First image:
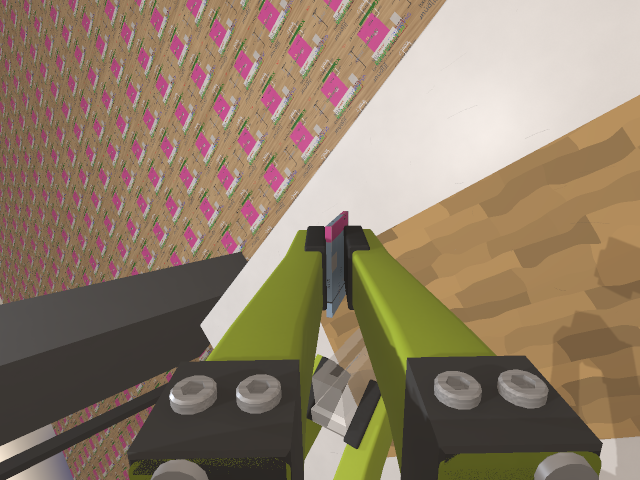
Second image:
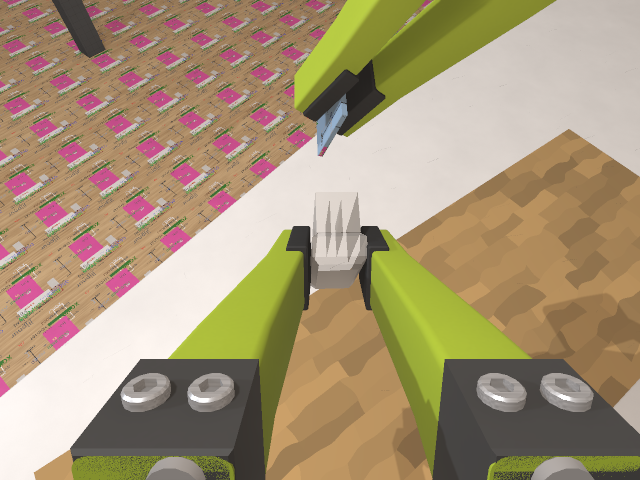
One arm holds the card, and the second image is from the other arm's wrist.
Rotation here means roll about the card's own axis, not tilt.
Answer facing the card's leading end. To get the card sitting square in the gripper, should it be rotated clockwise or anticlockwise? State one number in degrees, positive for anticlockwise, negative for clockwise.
-17
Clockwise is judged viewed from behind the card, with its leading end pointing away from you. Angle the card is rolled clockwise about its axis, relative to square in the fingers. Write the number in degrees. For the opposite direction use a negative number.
17
